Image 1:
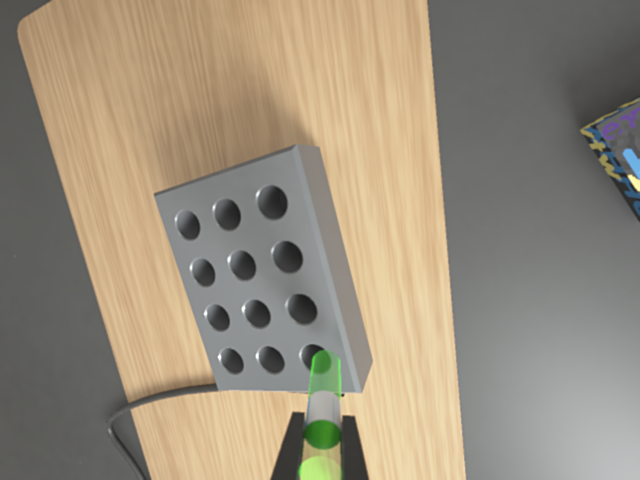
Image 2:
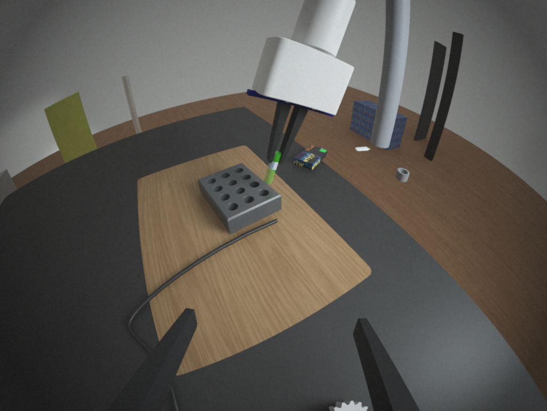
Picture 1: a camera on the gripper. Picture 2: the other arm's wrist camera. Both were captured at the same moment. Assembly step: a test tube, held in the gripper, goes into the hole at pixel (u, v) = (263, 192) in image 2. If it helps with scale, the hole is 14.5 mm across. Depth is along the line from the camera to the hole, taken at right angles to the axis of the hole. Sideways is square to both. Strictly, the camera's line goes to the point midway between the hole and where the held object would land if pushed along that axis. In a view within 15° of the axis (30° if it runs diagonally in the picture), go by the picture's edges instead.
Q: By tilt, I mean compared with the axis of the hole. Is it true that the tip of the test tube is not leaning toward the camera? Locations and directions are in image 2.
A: No

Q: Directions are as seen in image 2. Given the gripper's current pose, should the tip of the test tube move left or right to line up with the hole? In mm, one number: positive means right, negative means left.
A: -6.2

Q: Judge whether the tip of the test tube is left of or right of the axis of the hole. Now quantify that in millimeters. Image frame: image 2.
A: 6.2 mm right

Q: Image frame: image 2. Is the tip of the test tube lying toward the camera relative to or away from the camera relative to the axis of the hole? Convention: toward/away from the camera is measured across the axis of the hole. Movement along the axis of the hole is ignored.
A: Away

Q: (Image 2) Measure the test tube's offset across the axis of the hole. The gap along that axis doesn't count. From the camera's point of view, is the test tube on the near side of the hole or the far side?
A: The far side.

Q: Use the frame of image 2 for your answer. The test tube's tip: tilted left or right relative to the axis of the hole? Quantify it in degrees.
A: 17.5° left

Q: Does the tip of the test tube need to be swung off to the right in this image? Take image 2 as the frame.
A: Yes.

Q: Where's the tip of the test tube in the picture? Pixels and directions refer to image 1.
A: (326, 360)

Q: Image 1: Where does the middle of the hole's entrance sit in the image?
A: (315, 359)

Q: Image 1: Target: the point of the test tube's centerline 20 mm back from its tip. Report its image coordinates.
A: (324, 397)

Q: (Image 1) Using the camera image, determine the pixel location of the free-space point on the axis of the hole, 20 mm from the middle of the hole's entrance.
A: (296, 388)

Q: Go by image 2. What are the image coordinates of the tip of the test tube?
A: (267, 182)

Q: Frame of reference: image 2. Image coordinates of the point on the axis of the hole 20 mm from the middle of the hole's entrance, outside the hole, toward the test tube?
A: (262, 180)

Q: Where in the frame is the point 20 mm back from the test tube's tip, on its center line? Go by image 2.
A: (271, 169)

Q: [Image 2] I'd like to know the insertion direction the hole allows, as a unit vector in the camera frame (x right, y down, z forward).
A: [0.01, 0.75, 0.66]

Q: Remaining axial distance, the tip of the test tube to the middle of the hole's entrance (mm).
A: 10.2 mm

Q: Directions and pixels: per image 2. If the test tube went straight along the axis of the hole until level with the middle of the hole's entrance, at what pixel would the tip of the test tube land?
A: (267, 187)

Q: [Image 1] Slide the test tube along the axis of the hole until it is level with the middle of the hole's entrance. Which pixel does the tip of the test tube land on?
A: (334, 347)
